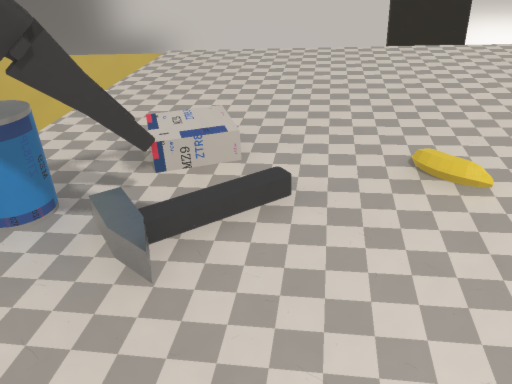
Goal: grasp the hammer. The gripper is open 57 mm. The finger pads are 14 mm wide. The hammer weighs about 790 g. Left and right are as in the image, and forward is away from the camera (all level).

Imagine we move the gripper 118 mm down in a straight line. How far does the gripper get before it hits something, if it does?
About 75 mm
